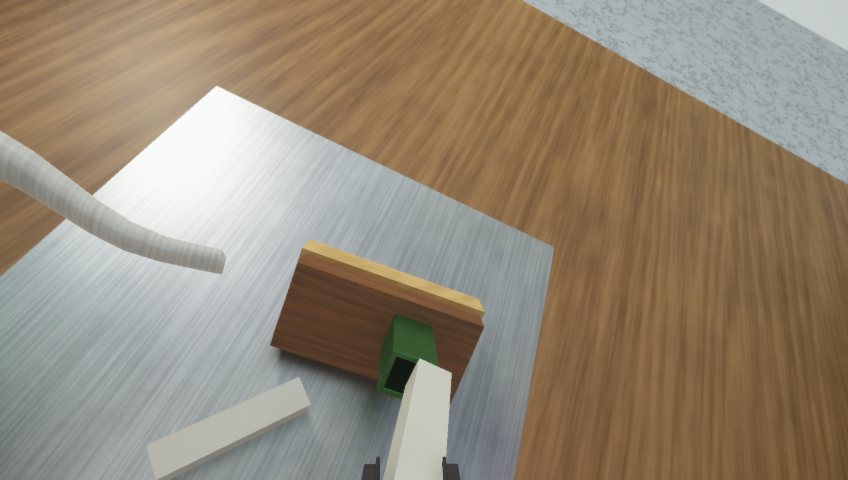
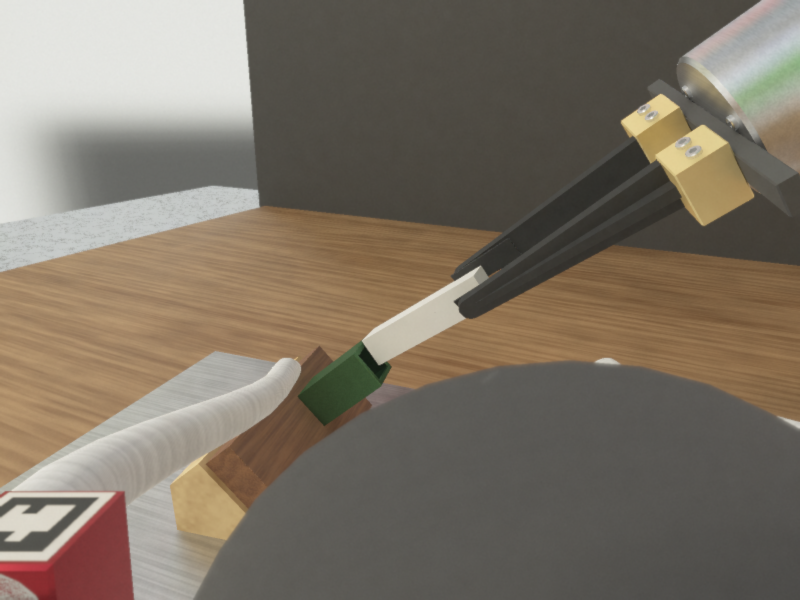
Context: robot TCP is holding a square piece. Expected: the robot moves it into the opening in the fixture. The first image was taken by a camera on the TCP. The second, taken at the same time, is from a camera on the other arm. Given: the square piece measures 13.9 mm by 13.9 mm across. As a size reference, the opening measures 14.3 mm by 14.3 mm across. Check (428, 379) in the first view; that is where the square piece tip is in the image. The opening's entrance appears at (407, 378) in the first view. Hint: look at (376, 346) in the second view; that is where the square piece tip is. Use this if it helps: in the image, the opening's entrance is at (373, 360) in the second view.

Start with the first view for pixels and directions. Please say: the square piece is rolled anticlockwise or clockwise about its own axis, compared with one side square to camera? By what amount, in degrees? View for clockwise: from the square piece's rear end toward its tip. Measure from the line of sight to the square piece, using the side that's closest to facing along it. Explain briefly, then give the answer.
Across its tip, its midline runs from (412, 372) to (444, 386)
Square to the camera, that would run from (411, 376) to (445, 382)
So it's rolled about 16° clockwise
Final answer: 16° clockwise

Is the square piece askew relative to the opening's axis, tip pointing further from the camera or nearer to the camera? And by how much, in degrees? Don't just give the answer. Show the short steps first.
If it were straight, the square piece would be seen about 30° from end-on
It's seen about 32° from end-on
Its rear end leans 32 - 30 = 2° further from the camera, so its tip points nearer to the camera
Final answer: 2° nearer

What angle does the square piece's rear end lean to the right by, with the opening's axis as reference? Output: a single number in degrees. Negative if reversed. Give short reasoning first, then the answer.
Tip at (428, 379)
30 mm back along its center line: (420, 429)
If it were straight, that would be at (433, 427)
The difference has a component of 13.0 px to the left
At about 3.02 px/mm, that's 13.0 / 3.02 = 4.3 mm
Its rear end leans asin(4.3 / 30) = 8° that way, so its tip points to the right
Final answer: -8

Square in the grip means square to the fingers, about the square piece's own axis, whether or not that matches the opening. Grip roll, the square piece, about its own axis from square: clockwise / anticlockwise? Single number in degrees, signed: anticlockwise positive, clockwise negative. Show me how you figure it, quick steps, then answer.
Across its tip, its midline runs from (412, 372) to (444, 386)
Square in the fingers, that would run from (410, 378) to (445, 380)
So it's rolled about 23° clockwise
Final answer: -23

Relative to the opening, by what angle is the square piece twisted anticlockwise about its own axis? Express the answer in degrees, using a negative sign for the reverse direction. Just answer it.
-3
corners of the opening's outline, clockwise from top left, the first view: (396, 357), (430, 368), (417, 398), (384, 388)
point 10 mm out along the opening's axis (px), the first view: (407, 392)
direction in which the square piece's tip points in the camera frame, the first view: [0.10, -0.25, 0.96]
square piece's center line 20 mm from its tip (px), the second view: (408, 328)
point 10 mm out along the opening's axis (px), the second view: (389, 349)
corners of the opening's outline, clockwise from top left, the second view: (368, 342), (387, 365), (379, 379), (359, 355)
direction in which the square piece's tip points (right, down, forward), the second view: [-0.75, 0.45, 0.49]
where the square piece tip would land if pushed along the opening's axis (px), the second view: (373, 348)
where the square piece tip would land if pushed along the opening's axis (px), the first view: (428, 377)

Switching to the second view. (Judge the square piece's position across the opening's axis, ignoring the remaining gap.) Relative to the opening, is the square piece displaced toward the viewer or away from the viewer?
Away from the viewer
